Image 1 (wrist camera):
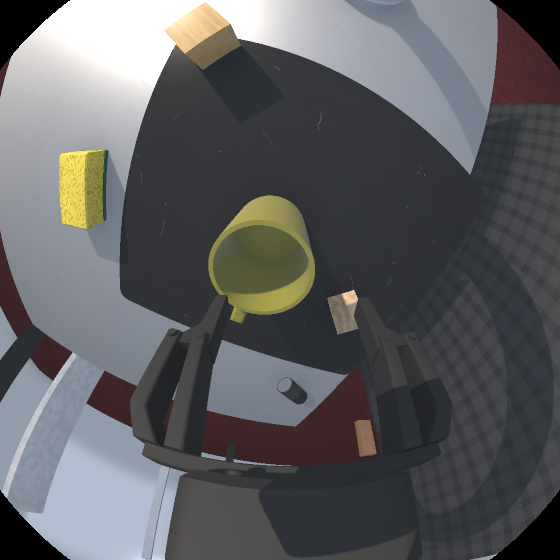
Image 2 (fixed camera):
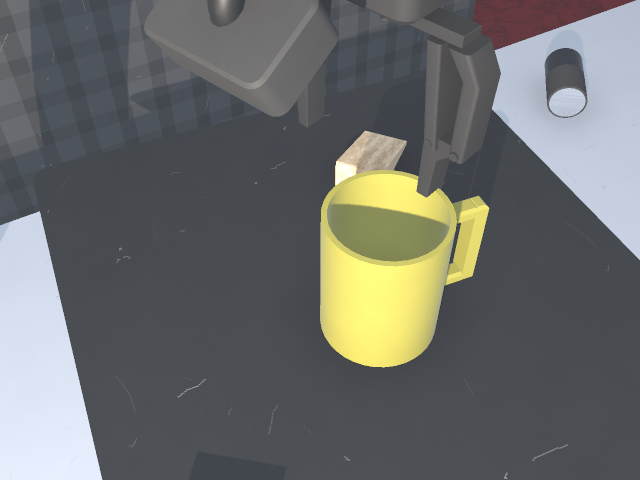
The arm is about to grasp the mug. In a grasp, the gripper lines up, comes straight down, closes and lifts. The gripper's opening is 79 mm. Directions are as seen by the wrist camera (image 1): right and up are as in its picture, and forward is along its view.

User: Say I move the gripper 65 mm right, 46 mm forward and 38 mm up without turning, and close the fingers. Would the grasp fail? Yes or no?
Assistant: Yes
